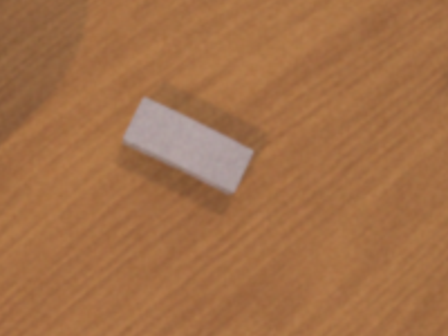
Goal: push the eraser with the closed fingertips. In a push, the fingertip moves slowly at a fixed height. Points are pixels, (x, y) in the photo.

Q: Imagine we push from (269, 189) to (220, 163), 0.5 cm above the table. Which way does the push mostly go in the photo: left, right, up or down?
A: left

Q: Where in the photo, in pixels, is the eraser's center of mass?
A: (187, 146)

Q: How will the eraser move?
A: It slides along with almost no turn.
